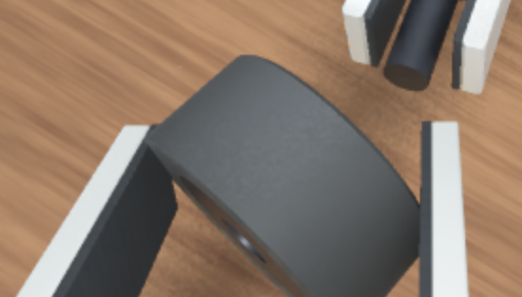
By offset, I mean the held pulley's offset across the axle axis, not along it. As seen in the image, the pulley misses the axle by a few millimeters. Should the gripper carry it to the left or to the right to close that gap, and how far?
To the right, 7.3 mm
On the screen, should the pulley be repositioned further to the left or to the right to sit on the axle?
It should be repositioned further to the right.
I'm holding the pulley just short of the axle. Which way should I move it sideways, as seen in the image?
Right.
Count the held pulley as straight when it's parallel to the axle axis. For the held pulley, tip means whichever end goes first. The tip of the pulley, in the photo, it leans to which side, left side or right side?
right
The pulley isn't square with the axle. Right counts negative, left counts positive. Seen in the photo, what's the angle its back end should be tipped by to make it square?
-22°
